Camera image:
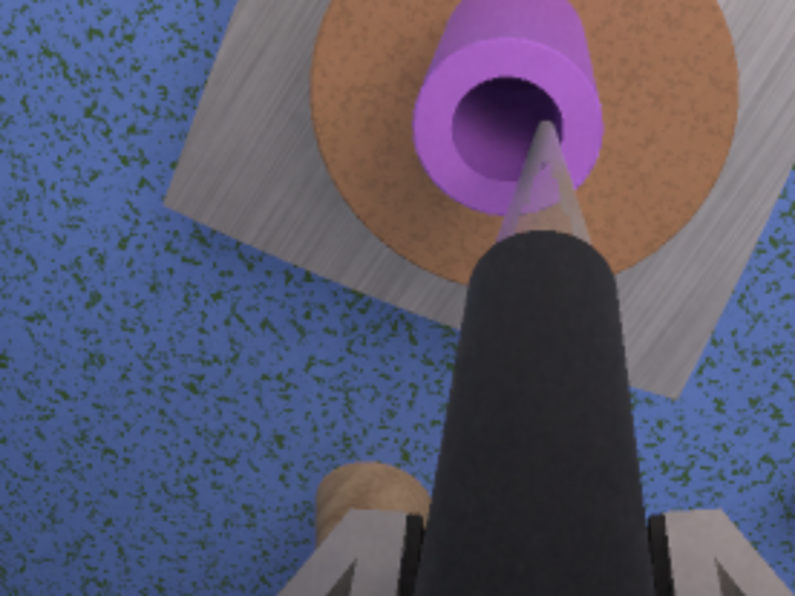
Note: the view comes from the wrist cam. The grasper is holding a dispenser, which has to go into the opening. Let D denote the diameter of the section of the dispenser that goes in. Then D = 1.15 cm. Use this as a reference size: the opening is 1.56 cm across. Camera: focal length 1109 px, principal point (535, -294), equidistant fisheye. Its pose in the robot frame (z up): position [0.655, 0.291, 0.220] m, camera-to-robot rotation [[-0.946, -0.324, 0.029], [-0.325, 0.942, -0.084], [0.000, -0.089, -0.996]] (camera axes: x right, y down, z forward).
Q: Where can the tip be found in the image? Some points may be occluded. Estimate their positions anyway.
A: (546, 128)
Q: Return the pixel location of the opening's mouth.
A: (507, 129)
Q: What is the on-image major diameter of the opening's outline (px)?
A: 112 px
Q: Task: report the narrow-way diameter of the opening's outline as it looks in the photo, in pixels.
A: 104 px
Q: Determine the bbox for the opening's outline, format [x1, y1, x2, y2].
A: [451, 76, 563, 181]
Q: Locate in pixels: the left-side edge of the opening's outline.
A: (451, 127)
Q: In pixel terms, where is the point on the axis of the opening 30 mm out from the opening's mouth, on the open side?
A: (500, 204)
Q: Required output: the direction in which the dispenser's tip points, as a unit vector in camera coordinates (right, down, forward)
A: [0.02, 0.07, 1.00]
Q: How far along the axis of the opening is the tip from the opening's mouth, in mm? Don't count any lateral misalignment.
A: 2.5 mm
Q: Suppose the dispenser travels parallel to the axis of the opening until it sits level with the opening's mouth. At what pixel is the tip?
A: (545, 123)
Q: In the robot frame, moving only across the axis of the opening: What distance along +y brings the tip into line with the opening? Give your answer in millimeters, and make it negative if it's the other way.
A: 2.6
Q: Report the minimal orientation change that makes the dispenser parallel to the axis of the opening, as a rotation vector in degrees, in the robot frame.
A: [1, 0, 0]
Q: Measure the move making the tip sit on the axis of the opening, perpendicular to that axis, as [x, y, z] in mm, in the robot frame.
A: [4.7, 2.6, 0.0]
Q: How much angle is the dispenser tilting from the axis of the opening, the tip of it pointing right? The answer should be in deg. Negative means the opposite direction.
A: 1
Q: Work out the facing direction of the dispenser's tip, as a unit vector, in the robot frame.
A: [-0.01, -0.03, -1.00]
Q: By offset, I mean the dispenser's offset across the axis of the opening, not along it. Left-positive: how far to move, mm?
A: 5.3 mm
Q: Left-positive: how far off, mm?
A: -5.3 mm
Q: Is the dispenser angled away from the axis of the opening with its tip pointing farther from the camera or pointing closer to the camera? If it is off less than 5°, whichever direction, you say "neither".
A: neither
